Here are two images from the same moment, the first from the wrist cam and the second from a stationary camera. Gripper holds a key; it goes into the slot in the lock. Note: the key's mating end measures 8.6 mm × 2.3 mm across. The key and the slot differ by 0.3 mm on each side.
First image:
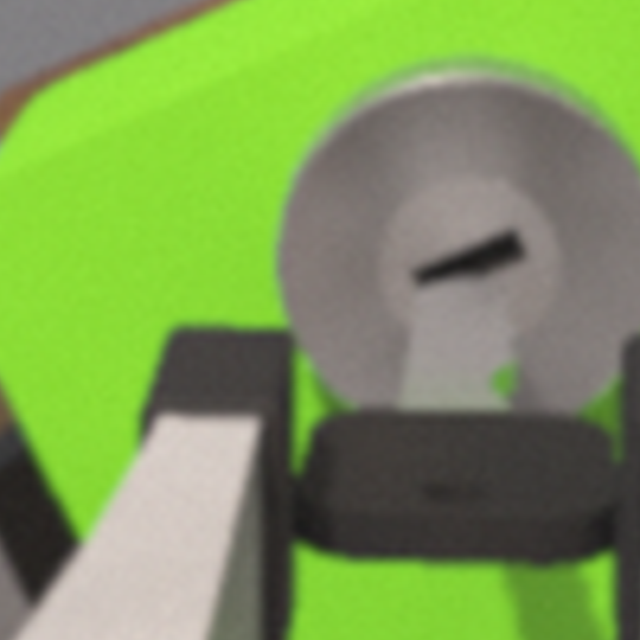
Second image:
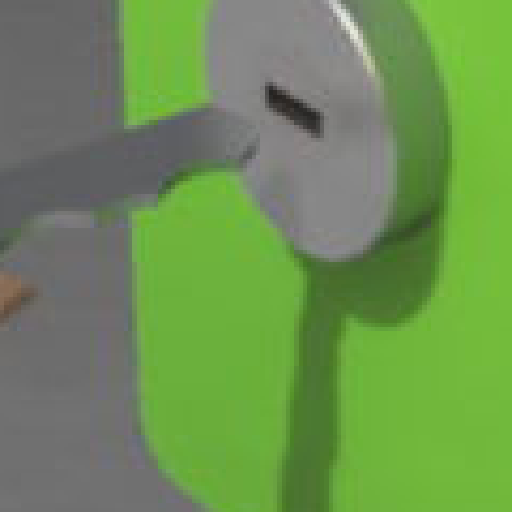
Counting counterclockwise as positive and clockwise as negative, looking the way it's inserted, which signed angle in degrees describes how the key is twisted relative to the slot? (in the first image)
-25°

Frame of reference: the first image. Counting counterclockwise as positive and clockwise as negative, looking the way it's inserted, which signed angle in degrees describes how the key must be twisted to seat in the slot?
25°

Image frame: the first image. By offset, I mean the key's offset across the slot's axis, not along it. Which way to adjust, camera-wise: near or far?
Near.

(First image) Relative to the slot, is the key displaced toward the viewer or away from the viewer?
Away from the viewer
